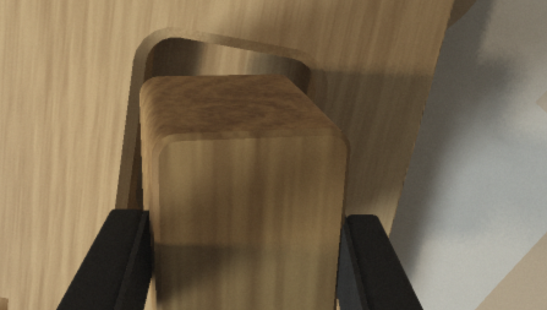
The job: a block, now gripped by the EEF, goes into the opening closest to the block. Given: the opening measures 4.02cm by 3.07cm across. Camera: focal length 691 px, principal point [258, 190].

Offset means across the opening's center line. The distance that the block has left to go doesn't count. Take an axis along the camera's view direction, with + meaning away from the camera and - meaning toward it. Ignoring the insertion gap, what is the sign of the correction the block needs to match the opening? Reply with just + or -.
-
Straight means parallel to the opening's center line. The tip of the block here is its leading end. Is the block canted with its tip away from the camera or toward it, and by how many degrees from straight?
Tip toward the camera, 2°
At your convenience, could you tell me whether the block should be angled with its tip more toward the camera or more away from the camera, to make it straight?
Away
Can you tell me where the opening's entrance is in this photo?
[217, 158]
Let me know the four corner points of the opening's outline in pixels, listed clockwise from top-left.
[148, 33], [323, 65], [278, 269], [121, 243]
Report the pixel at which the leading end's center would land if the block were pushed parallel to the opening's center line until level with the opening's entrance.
[218, 165]
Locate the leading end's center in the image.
[217, 173]
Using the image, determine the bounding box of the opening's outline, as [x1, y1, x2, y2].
[121, 33, 323, 269]
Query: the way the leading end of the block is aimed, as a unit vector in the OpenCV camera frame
[-0.21, -0.39, 0.90]
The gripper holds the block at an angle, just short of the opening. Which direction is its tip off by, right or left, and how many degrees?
Left, 11 degrees
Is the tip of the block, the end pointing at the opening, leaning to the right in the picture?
No
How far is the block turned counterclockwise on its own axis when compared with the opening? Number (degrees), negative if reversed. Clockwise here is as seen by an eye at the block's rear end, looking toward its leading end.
+9
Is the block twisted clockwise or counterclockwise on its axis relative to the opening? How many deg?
counterclockwise, 9°
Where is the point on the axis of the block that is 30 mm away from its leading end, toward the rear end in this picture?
[250, 253]
